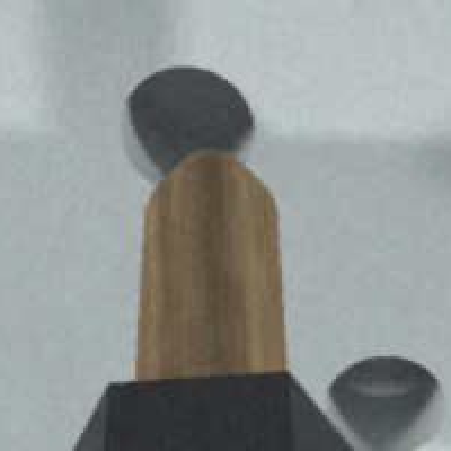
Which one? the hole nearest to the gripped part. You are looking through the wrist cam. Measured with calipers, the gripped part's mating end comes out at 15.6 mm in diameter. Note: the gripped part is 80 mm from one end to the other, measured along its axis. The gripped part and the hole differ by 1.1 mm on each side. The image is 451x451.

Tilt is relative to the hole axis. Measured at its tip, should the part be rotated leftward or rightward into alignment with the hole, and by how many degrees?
Rightward, 5°
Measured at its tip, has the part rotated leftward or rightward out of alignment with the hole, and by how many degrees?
Leftward, 5°
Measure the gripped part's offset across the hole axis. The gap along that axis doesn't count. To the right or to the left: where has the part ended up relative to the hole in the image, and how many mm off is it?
To the right, 4.1 mm
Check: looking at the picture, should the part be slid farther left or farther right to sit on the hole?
Farther left
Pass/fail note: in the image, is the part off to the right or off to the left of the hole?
Off to the right
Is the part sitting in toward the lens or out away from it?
in
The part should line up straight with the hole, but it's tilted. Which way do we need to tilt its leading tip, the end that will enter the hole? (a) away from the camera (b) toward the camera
a
